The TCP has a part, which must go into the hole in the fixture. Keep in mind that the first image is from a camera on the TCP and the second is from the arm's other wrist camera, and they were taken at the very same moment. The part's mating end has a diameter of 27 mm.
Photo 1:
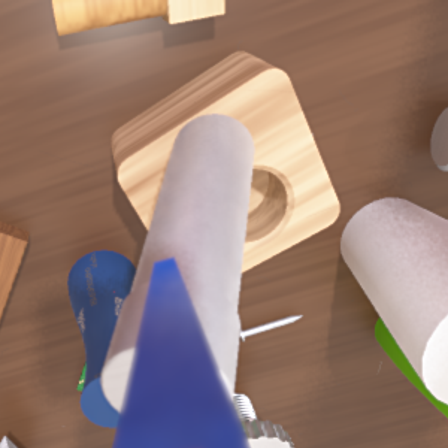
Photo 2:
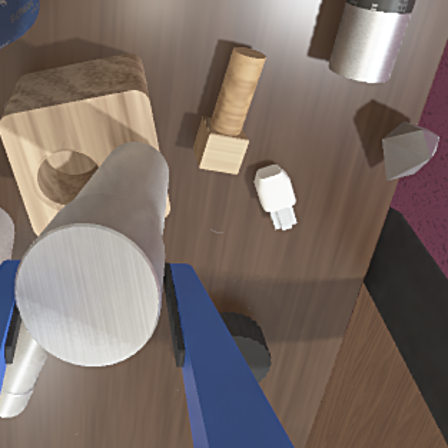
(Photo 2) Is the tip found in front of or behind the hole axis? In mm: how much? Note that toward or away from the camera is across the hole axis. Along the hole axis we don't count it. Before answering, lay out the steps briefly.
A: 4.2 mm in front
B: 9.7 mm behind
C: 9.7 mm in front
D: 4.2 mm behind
Photo 2: tip at (136, 173), hole at (69, 181)
Photo 1: tip at (213, 150), hole at (250, 209)
Let g be the gap along the axis, d the offset away from photo 2's camera, and s the offset to the right in photo 2
s ≈ 28.0 mm
In photo 2 it looks -6.4 mm out along the axis: 0.55 g + 0.83 d - 0.1 s = -6.4
In photo 1 it looks 1.3 mm across the axis (right is positive): 0.93 d + 0.37 s = 1.3
Solving: g = 8.2 mm, d = -9.7 mm
So: C
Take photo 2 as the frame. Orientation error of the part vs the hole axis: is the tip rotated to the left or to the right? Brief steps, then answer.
Tip at (136, 173)
50 mm back along its center line: (121, 210)
If it were straight, that would be at (144, 258)
The difference has a component of 25.0 px to the left
At about 3.2 px/mm, that's 25.0 / 3.2 = 7.8 mm
Its rear end leans asin(7.8 / 50) = 9° that way, so its tip points to the right
So: Right
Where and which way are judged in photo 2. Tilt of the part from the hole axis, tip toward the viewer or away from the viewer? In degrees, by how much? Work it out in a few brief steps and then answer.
Tip at (136, 173)
50 mm back along its center line: (121, 210)
If it were straight, that would be at (144, 258)
The difference has a component of 41.3 px toward the viewer
At about 2.55 px/mm, that's 41.3 / 2.55 = 16.2 mm
Its rear end leans asin(16.2 / 50) = 19° that way, so its tip points away from the viewer
So: 19° away
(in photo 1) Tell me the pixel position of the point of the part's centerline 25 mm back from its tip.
(205, 190)
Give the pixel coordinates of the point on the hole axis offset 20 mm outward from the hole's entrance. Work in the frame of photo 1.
(265, 229)
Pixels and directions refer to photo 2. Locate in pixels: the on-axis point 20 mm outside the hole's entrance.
(65, 209)
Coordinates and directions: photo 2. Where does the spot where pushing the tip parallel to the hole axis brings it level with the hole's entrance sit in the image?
(135, 163)
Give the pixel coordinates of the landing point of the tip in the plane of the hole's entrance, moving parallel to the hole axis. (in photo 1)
(208, 144)
